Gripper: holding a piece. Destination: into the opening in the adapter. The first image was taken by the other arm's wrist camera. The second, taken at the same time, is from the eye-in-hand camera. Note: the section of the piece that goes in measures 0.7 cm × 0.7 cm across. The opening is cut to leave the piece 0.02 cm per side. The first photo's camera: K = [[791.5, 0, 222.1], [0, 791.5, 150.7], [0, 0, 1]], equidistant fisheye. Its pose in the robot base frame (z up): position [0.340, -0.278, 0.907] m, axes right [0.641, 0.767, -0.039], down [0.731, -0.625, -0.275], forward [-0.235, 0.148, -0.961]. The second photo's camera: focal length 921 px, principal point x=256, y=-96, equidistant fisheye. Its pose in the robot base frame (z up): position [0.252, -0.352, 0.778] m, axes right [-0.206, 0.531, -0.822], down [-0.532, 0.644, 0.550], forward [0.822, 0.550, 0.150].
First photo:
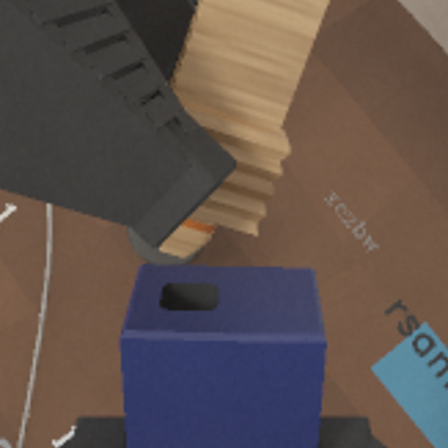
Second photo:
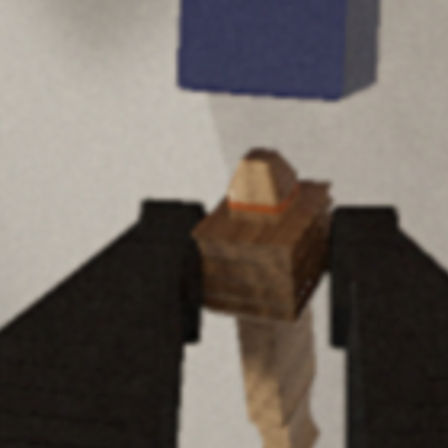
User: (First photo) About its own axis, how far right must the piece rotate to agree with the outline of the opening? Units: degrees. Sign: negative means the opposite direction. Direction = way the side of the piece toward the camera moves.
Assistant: -6
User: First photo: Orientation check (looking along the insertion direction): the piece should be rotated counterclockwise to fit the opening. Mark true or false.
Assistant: False
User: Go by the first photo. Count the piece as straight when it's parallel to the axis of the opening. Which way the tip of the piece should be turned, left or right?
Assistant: It should be turned to the right.
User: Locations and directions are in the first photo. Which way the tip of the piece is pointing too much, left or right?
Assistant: It points too much to the left.
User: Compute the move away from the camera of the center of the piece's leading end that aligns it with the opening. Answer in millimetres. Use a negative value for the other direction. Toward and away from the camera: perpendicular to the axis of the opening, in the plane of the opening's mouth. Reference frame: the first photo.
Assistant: 1
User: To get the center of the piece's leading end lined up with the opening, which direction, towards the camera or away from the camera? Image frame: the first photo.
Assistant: Away
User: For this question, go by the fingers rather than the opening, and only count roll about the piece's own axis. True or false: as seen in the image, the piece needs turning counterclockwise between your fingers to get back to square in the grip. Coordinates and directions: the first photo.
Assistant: False
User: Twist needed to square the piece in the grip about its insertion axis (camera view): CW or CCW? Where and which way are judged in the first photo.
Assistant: CW
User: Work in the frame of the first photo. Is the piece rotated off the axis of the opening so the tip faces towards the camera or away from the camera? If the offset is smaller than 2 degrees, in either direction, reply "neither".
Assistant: neither
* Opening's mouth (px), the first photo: x=189, y=296
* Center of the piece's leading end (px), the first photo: x=173, y=248
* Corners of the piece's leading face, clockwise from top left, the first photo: x=159, y=238, x=186, y=246, x=187, y=258, x=159, y=250
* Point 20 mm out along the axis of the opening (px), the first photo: x=188, y=149
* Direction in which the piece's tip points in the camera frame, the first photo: [-0.33, 0.90, 0.27]
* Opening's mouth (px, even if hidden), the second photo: x=274, y=92
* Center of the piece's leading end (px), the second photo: x=260, y=154
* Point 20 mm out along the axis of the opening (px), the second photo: x=266, y=256
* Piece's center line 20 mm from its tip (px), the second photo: x=273, y=293
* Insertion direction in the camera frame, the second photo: [0.05, -0.99, 0.12]
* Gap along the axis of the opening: 7 mm
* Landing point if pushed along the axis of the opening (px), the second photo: x=262, y=93
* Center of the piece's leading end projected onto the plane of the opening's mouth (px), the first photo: x=174, y=299
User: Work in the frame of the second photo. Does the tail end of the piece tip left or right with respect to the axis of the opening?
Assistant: Right
